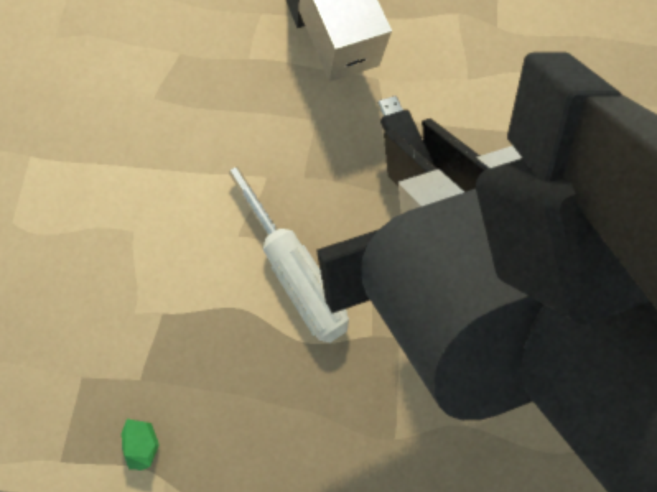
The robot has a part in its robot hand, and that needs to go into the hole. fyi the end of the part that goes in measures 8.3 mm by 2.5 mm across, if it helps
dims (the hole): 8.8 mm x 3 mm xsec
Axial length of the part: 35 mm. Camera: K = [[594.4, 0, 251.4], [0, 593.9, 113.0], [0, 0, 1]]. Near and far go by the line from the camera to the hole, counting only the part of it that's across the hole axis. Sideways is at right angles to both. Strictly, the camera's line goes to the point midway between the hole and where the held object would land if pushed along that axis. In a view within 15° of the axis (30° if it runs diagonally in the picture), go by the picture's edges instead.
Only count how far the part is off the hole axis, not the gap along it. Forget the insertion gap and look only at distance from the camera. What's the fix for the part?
Move it toward the camera.

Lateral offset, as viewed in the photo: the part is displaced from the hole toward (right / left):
Right
